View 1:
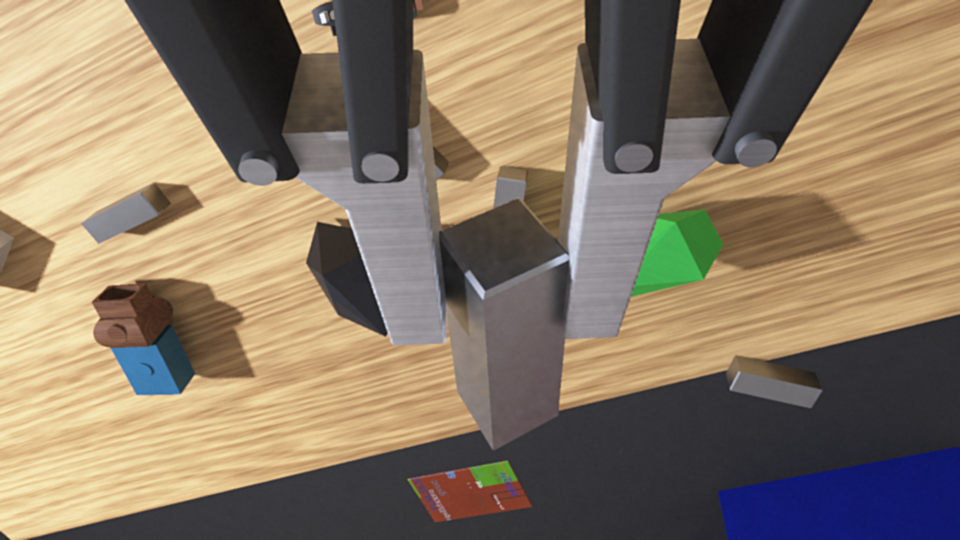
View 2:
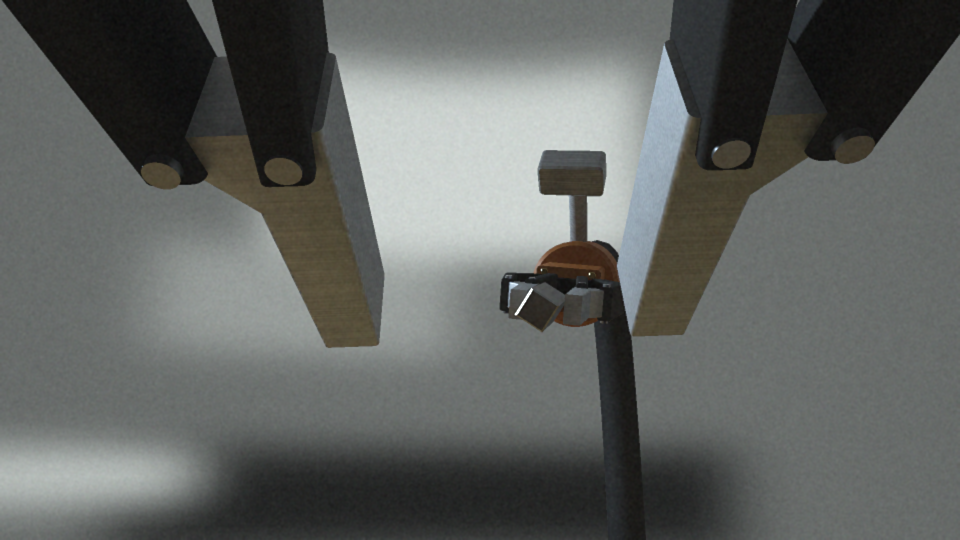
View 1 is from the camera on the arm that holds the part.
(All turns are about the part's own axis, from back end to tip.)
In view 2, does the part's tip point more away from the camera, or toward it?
Toward

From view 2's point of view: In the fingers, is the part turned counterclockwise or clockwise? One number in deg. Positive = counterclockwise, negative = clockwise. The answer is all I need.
-27.6

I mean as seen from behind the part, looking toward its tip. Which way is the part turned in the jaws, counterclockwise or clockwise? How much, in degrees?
Counterclockwise, 27.6°
